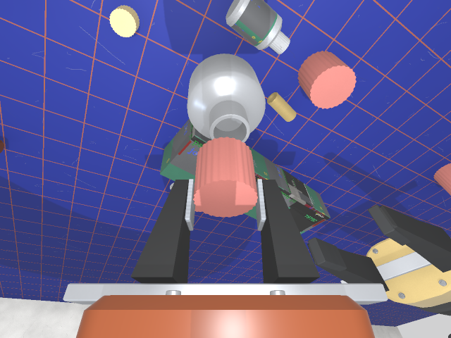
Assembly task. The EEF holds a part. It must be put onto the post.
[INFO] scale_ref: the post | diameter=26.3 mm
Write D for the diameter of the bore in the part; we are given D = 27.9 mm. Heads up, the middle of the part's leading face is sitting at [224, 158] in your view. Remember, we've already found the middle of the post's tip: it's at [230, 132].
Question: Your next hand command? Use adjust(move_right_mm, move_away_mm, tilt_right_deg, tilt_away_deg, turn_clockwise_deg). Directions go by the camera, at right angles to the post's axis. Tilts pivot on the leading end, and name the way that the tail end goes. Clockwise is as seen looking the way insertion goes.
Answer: adjust(5.3, -2.9, 3, -3, 0)

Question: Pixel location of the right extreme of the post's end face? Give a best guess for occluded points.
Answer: [249, 130]

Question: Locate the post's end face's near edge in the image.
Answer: [228, 115]

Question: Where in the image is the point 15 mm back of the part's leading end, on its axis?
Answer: [225, 177]

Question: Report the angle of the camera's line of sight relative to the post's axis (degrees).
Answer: 35 degrees

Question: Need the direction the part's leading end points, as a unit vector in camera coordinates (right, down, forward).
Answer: [-0.02, -0.74, 0.68]

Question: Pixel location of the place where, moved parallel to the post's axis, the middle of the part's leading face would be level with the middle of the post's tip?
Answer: [222, 137]

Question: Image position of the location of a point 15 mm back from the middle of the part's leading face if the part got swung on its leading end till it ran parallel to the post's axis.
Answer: [226, 176]
